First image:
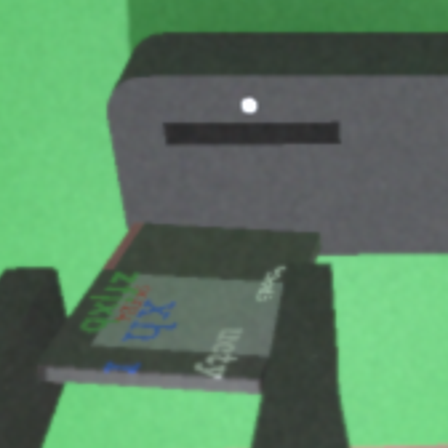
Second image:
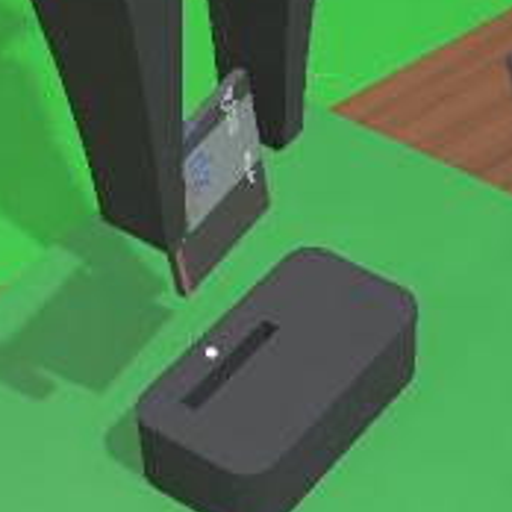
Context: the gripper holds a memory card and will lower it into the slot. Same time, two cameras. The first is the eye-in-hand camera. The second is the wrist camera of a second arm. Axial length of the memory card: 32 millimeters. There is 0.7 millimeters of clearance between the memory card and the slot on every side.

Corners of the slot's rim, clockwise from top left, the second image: (179, 402), (264, 319), (279, 327), (195, 410)
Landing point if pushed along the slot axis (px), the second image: (233, 365)
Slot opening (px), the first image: (252, 133)
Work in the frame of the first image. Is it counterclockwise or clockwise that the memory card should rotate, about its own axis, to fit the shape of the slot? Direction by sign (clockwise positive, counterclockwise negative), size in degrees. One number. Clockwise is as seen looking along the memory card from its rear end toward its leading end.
0
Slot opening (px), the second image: (230, 364)
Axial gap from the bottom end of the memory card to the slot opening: 29 mm
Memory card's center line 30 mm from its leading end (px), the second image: (197, 125)
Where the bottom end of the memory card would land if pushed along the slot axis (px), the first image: (253, 137)
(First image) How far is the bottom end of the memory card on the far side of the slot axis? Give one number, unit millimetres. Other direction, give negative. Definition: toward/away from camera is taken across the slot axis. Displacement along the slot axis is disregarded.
1
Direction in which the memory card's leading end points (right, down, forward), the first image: [0.07, -0.55, 0.83]
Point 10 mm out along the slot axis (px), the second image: (227, 326)
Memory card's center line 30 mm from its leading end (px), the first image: (153, 370)
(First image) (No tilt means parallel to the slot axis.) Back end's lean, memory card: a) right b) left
b
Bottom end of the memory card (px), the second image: (224, 249)
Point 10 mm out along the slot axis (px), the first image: (244, 164)
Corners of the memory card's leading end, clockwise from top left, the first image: (134, 221), (321, 232), (322, 246), (136, 236)
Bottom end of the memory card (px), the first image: (228, 234)
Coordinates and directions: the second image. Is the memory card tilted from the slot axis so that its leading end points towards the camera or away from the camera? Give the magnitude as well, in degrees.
Away, 6 degrees
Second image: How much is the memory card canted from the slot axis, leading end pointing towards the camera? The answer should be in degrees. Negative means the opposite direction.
-6
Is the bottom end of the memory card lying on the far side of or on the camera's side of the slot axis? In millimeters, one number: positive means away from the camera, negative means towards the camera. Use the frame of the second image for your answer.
0
